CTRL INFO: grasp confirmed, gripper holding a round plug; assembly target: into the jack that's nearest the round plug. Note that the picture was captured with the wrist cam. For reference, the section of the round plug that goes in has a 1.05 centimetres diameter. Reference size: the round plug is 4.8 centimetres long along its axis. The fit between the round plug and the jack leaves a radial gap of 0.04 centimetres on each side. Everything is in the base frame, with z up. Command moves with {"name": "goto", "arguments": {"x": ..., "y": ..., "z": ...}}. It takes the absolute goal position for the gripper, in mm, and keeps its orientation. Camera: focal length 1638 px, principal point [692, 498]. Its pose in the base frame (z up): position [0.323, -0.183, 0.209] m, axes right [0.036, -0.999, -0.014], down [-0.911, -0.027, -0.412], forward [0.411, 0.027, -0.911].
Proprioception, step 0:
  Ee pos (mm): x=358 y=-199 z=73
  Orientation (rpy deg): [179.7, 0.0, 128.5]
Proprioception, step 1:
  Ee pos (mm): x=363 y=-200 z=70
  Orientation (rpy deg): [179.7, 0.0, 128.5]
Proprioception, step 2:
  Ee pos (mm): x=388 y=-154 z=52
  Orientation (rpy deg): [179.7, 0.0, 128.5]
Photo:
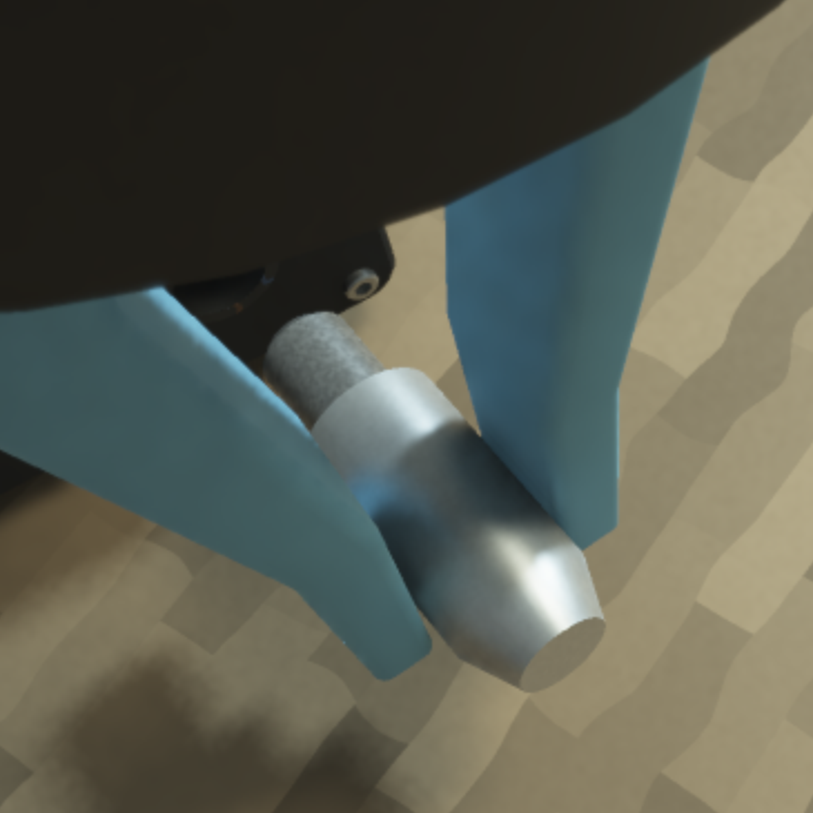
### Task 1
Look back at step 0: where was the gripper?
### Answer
x=358 y=-199 z=73

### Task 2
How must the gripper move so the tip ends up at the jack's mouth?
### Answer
{"name": "goto", "arguments": {"x": 398, "y": -143, "z": 48}}
